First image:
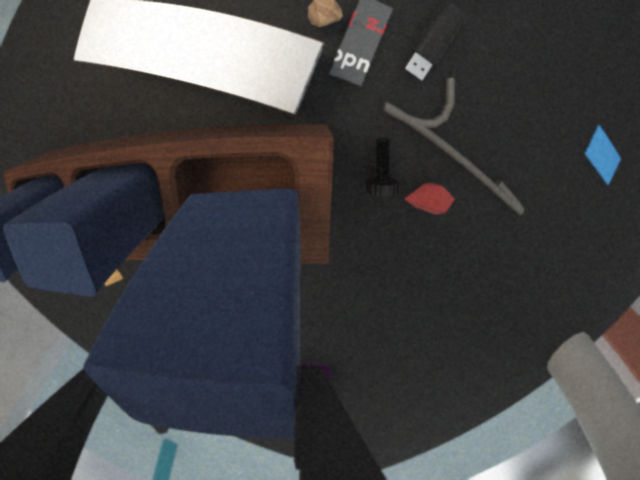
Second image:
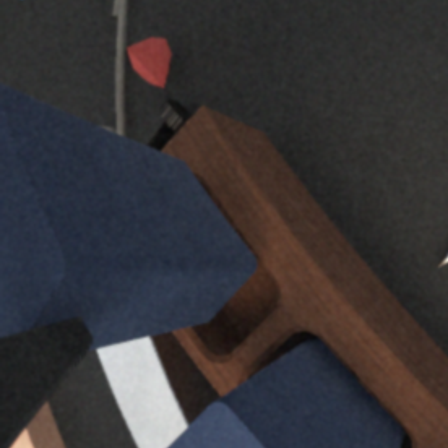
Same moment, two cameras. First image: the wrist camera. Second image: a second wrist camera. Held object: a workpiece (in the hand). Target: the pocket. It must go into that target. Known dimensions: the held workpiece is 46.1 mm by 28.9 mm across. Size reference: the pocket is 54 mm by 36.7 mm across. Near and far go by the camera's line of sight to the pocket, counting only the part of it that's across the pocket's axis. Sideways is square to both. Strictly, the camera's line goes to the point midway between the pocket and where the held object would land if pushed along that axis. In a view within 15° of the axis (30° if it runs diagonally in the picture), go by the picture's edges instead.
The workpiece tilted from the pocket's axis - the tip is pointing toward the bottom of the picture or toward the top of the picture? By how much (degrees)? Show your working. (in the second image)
Tip at (188, 240)
50 mm back along its center line: (83, 229)
If it were straight, that would be at (75, 245)
The difference has a component of 14.4 px toward the top of the picture
At about 4.58 px/mm, that's 14.4 / 4.58 = 3.1 mm
Its tail end leans asin(3.1 / 50) = 4° that way, so its tip points toward the bottom of the picture
=> 4 deg down
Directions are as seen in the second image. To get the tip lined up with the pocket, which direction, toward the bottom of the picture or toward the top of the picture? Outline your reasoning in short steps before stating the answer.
Tip at (188, 240), pocket at (200, 268)
Gap along the axis ≈ 8.8 mm
Pushed straight in, it lands at (202, 239)
Its miss has a component of 28.9 px toward the top of the picture
Scale that way ≈ 3.1 px/mm
Offset = 28.9 / 3.1 = 9.3 mm
=> down
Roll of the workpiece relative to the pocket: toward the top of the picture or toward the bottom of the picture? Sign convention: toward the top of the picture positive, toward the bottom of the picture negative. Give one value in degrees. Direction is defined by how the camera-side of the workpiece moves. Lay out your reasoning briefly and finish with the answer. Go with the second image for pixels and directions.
Across its tip, its midline runs from (161, 270) to (217, 207)
Matched to the pocket, that would run from (160, 269) to (218, 209)
So it's rolled about 2° toward the top of the picture
=> 2
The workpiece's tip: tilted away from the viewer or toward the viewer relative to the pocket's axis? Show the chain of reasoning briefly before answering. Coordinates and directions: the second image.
If it were straight, the workpiece would be seen about 35° from end-on
It's seen about 31° from end-on
Its tail end leans 35 - 31 = 4° toward the viewer, so its tip points away from the viewer
=> away
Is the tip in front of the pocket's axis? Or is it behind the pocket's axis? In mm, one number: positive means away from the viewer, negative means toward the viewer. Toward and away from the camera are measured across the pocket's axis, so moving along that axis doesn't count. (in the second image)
-2.3
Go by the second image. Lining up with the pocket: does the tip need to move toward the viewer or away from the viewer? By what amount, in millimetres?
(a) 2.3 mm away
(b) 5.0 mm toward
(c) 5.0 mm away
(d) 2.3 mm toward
a
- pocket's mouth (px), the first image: (232, 199)
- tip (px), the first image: (244, 222)
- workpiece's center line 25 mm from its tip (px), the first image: (232, 259)
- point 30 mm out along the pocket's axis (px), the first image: (212, 229)
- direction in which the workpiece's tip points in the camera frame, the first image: [-0.04, -0.55, 0.84]
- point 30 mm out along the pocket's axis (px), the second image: (145, 276)
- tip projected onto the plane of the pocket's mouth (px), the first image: (248, 214)
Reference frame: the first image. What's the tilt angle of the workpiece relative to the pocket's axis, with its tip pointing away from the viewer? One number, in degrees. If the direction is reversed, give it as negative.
-4
